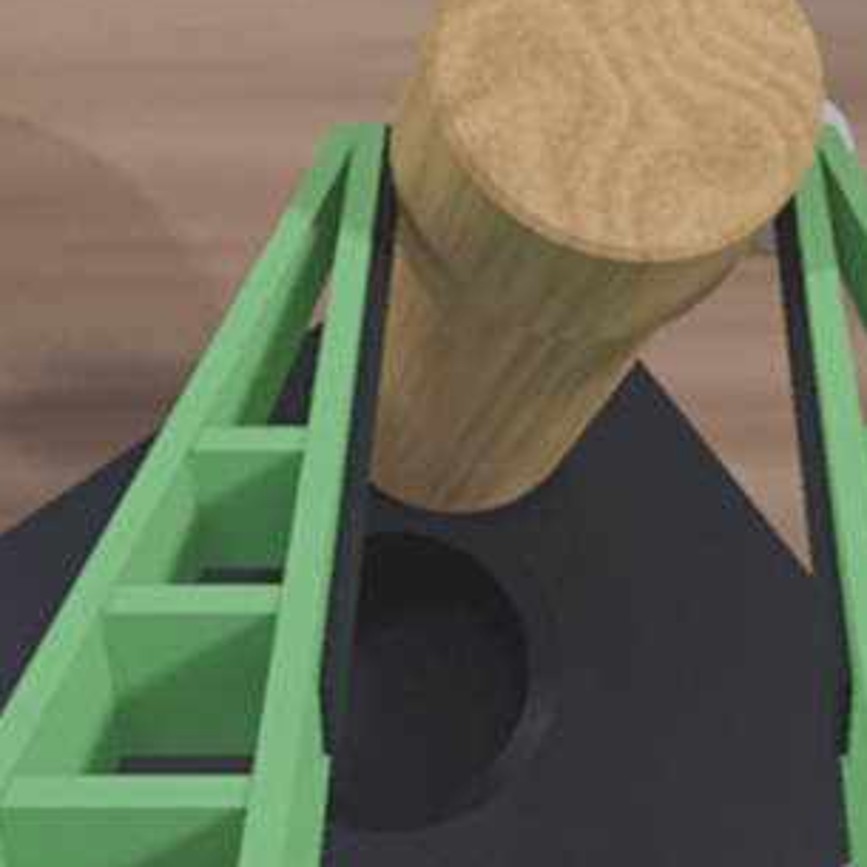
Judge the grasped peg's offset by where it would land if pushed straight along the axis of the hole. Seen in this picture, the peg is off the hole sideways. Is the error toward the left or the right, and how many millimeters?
Toward the right, 2.3 mm
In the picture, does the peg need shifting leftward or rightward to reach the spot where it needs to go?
It needs shifting leftward.
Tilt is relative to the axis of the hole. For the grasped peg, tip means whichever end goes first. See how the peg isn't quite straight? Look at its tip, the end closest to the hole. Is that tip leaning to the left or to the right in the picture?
Left
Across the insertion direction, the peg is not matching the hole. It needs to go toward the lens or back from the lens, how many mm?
Toward the lens, 18.5 mm.
